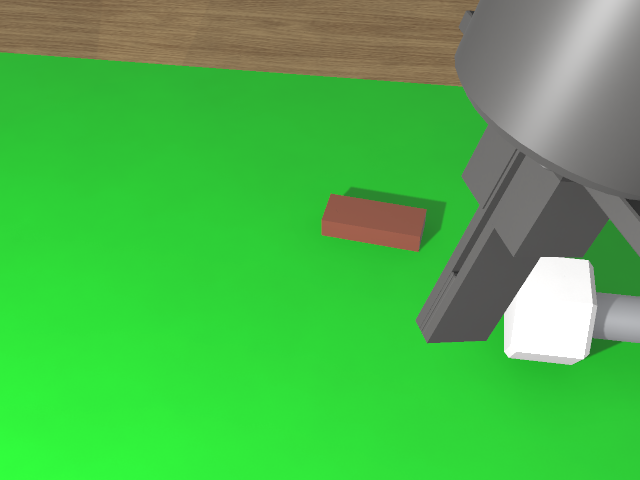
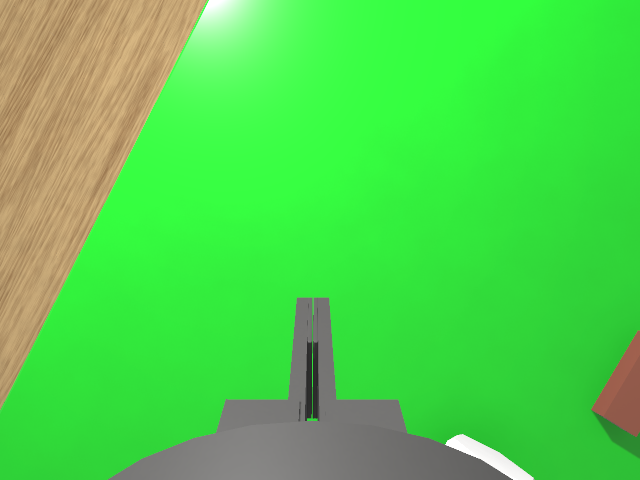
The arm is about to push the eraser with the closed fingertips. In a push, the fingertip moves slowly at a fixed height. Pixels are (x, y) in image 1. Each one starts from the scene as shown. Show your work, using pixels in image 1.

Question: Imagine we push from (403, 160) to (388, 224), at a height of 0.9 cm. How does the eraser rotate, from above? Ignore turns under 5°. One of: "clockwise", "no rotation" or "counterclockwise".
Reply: Center of mass: (373, 222)
Looking along the push, its line passes 0.9 cm left of the center of mass.
Pushing on the left turns it clockwise.
Answer: clockwise

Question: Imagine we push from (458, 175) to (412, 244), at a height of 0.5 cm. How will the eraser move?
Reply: Center of mass: (373, 222)
Looking along the push, its line passes 2.8 cm left of the center of mass.
Pushing on the left turns it clockwise.
Answer: It slides, and turns clockwise by about 45° (seen from above).
